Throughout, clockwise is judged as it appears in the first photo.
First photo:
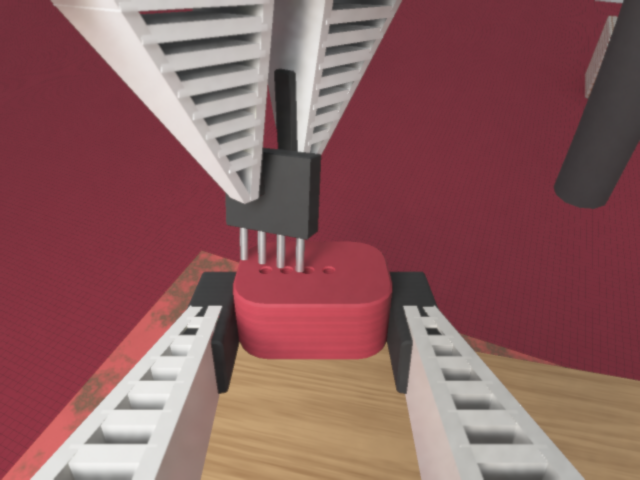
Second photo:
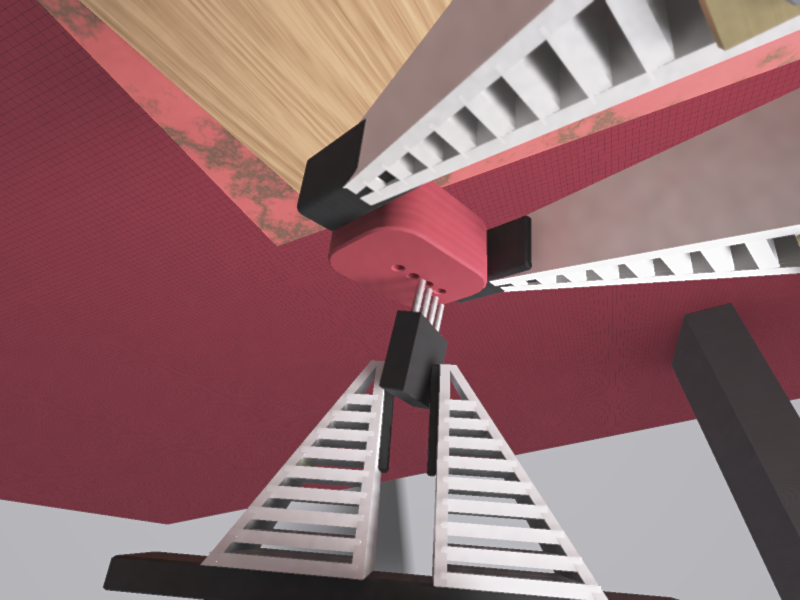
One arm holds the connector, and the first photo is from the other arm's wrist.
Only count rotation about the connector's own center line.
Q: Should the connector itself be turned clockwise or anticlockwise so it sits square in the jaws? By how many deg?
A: 19° clockwise

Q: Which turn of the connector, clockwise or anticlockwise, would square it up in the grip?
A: clockwise
